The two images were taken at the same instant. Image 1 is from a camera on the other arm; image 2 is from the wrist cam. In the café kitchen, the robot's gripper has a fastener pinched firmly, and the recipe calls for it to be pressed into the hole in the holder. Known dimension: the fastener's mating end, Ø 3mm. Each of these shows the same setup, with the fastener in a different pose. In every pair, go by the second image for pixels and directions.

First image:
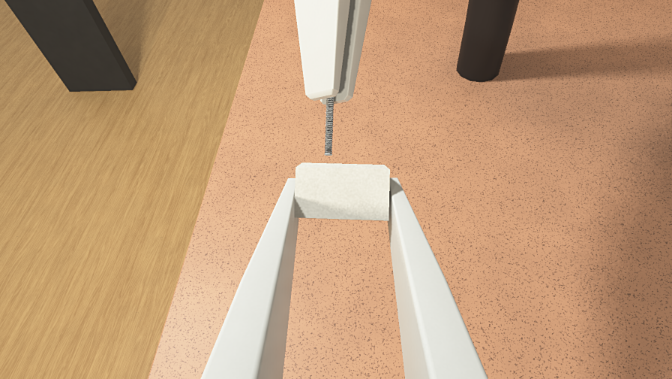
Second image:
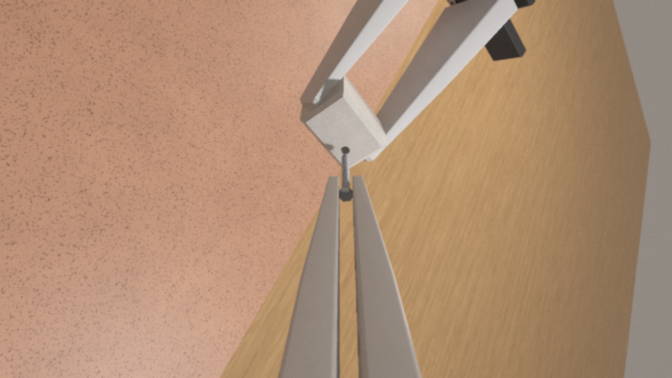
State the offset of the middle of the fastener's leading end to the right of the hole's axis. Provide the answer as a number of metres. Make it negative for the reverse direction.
0.000
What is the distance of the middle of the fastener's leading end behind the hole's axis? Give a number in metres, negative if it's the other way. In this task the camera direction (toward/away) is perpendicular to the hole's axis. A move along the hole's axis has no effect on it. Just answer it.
0.000
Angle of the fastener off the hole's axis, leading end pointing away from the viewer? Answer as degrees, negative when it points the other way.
0
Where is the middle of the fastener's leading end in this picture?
[345, 156]
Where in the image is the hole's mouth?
[345, 150]
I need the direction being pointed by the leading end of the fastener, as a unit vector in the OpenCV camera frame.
[0.01, -0.60, 0.80]

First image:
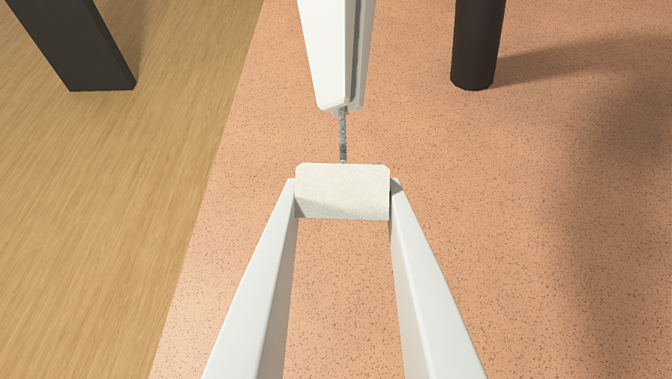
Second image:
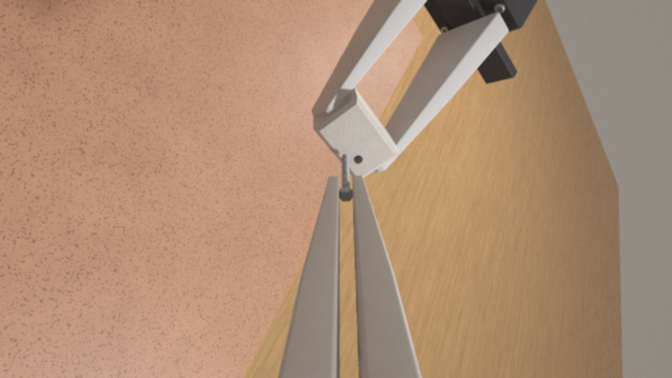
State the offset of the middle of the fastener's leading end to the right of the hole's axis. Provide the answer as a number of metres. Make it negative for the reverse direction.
-0.005
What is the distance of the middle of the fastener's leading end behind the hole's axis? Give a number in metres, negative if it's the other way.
-0.004
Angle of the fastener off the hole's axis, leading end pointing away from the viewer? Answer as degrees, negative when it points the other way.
-7
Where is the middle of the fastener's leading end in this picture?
[345, 156]
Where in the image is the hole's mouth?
[358, 159]
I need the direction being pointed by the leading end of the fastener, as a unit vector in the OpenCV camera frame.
[0.01, -0.60, 0.80]

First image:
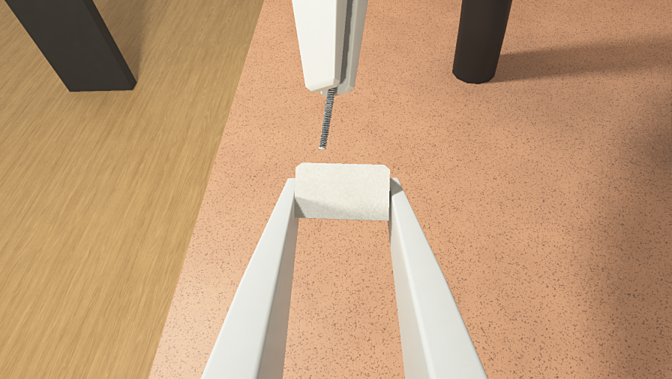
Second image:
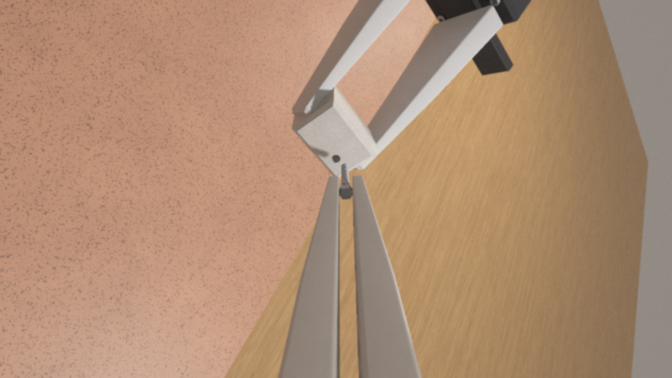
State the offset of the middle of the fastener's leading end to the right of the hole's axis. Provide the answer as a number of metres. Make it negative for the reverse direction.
0.004
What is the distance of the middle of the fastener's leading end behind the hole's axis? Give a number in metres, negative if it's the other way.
0.000
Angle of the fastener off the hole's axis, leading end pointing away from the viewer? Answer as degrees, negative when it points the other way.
9
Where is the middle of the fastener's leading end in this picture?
[344, 166]
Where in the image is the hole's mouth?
[336, 158]
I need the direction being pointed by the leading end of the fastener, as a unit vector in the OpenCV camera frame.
[0.00, -0.42, 0.91]

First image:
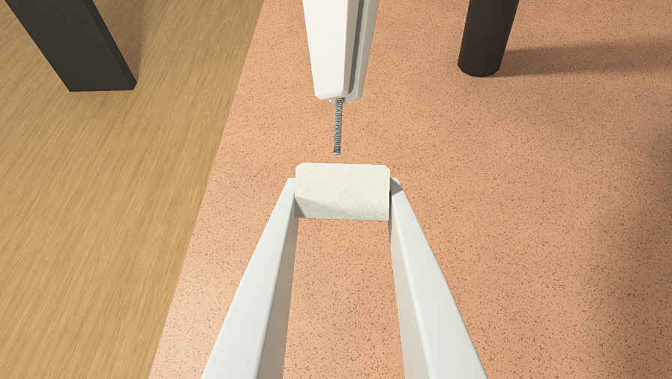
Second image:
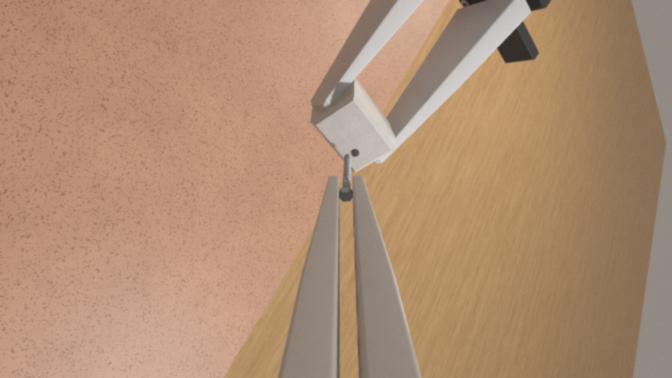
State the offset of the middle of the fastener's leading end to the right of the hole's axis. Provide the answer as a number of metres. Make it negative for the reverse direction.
-0.003
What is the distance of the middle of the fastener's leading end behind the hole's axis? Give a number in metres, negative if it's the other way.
-0.002
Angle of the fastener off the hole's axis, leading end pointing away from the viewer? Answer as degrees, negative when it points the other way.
0
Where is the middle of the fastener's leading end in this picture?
[347, 156]
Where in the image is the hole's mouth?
[354, 152]
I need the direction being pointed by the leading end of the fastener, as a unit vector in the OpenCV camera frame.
[0.05, -0.61, 0.79]

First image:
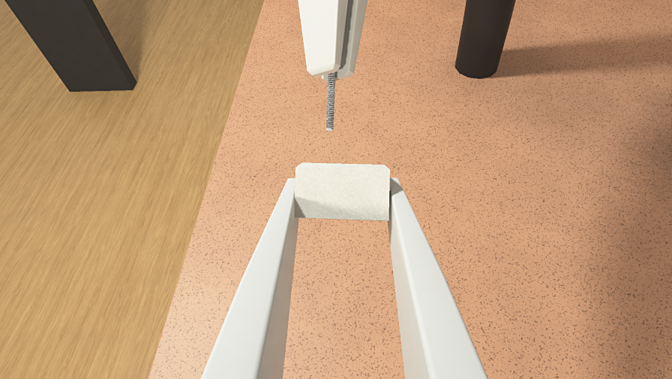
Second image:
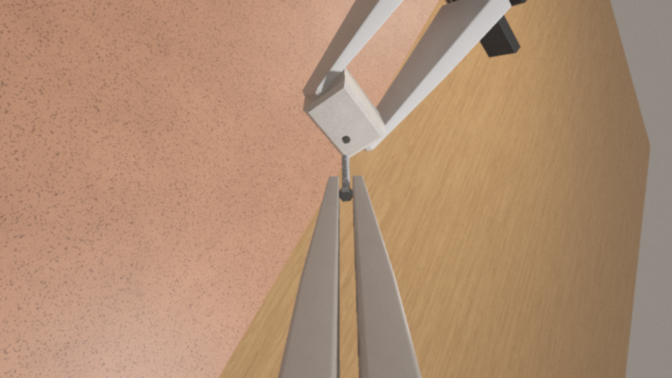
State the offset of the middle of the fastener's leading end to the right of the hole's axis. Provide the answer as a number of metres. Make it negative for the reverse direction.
0.000
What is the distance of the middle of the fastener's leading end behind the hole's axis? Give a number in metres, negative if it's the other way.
0.000
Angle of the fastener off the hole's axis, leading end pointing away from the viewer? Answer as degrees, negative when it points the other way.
0
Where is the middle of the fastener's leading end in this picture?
[345, 157]
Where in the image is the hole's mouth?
[346, 139]
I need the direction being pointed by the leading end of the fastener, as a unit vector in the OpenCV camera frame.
[0.01, -0.59, 0.81]

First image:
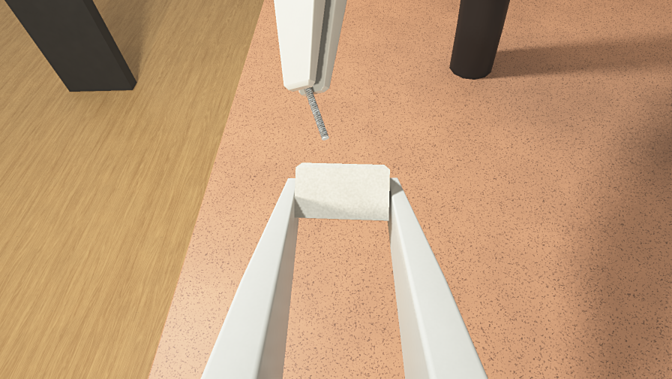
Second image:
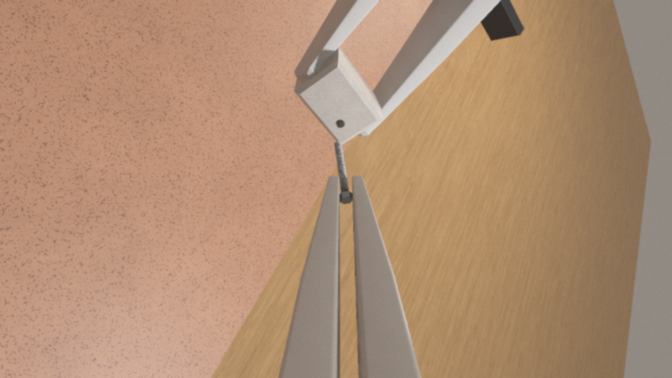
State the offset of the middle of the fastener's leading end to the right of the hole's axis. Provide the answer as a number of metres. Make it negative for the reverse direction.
-0.001
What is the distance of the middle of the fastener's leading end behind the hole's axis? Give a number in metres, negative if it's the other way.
0.002
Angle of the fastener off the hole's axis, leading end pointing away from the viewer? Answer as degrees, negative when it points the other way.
-21
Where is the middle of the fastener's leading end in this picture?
[337, 143]
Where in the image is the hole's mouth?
[340, 123]
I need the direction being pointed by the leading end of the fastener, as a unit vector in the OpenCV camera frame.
[-0.12, -0.84, 0.52]
